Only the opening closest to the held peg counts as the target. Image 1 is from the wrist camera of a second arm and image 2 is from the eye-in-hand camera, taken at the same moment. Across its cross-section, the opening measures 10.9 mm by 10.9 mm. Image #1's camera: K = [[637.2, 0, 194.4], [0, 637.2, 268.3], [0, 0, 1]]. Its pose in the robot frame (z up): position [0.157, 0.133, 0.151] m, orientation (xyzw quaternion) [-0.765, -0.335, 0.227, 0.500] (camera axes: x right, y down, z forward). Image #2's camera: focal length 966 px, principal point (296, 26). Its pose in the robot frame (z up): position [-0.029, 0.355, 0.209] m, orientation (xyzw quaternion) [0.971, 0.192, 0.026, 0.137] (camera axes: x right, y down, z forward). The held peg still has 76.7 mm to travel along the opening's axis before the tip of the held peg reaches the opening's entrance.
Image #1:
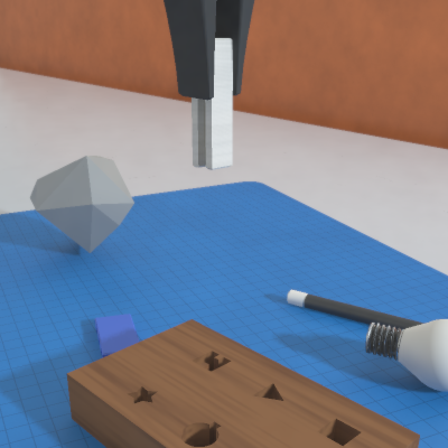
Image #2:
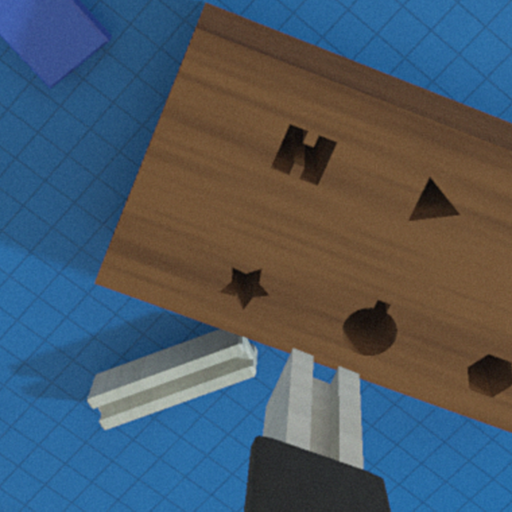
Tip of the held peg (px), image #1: (212, 167)
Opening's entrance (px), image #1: (211, 360)
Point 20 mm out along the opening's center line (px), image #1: (211, 314)
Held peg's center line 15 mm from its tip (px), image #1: (212, 121)
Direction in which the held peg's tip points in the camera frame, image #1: [0.02, 0.94, 0.33]
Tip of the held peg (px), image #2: (312, 387)
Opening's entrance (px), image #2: (303, 155)
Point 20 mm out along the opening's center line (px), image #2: (304, 197)
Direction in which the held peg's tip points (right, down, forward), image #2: [0.04, -0.21, 0.98]
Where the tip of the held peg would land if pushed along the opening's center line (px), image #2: (307, 157)
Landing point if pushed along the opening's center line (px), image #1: (212, 361)
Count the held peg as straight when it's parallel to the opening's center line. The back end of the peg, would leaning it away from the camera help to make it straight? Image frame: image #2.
Yes
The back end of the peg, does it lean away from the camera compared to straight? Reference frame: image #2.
No
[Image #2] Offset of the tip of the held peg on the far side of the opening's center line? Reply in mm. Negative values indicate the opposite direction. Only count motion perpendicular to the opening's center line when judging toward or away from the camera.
0
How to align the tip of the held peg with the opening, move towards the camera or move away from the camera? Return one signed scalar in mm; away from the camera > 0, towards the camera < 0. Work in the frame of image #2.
0
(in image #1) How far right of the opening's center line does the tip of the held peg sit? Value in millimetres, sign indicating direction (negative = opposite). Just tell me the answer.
0
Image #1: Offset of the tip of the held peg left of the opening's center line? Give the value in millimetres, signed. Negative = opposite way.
0
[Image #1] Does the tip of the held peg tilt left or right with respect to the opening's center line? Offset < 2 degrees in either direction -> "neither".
neither
